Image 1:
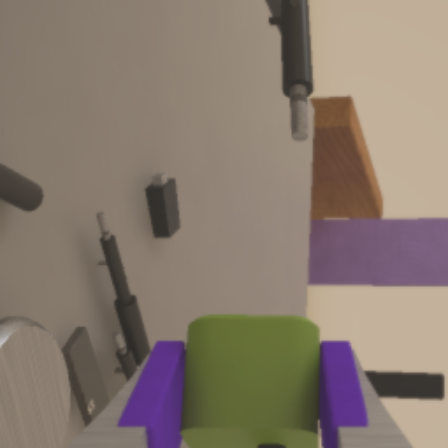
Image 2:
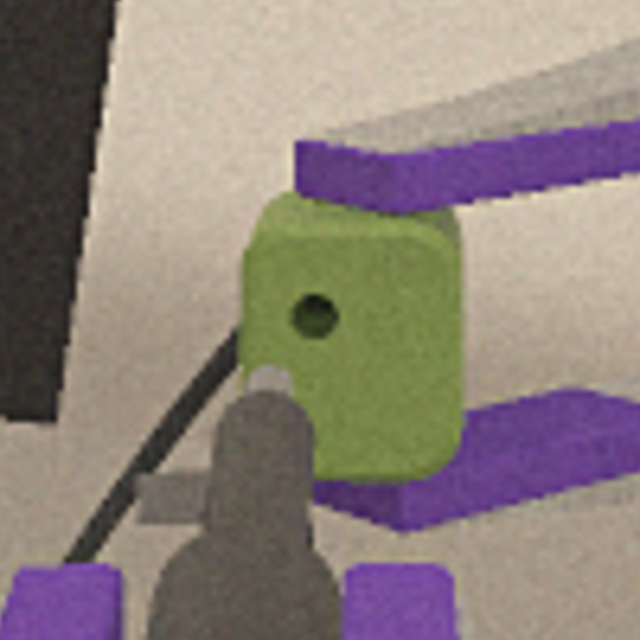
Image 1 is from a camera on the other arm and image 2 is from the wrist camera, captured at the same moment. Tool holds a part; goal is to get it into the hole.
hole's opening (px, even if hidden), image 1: (274, 339)
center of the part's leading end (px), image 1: (300, 136)
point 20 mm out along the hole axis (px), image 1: (277, 260)
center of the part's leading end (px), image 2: (269, 390)
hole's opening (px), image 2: (314, 317)
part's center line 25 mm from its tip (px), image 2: (260, 479)
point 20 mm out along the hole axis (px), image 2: (306, 357)
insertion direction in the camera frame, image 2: [0.05, -0.27, 0.96]
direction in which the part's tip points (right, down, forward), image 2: [0.02, -0.32, 0.95]
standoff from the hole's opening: 55.9 mm
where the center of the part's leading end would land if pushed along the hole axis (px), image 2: (301, 271)
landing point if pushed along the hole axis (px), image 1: (296, 342)
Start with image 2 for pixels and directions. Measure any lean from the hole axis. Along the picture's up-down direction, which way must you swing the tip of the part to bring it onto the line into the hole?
Downward
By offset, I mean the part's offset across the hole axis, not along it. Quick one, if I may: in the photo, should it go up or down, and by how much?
Down, 4.9 mm
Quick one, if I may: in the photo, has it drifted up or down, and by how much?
Up, 4.9 mm
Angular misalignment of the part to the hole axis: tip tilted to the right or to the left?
left
